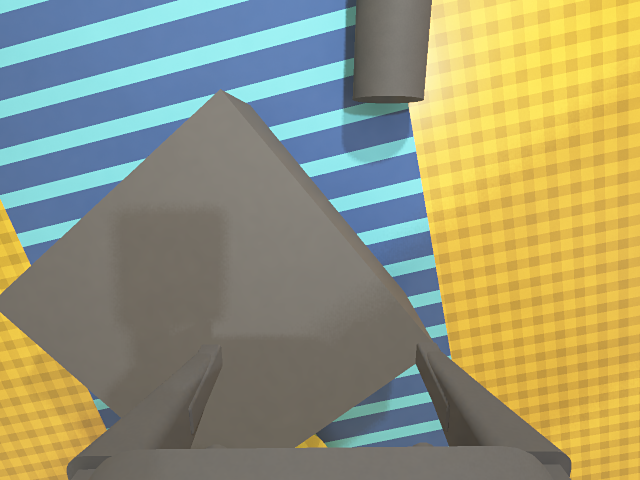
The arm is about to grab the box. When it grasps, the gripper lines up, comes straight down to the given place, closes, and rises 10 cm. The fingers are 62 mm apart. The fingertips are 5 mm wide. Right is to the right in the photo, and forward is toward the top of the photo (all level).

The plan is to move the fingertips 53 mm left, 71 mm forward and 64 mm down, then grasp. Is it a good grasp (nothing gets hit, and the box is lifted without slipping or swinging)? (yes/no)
no
